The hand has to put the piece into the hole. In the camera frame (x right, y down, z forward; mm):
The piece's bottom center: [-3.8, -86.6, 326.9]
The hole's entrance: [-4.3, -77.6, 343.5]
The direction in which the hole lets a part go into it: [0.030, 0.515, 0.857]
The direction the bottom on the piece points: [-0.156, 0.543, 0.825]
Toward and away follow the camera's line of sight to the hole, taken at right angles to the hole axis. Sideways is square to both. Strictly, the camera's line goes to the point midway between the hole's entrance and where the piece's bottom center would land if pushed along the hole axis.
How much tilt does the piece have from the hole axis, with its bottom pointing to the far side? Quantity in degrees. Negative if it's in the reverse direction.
-2
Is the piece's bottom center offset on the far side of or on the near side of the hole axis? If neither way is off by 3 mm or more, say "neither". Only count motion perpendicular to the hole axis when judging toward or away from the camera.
neither
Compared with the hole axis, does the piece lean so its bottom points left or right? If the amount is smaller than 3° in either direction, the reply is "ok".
left
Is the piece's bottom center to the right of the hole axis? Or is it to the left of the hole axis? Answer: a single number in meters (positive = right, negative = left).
0.0010
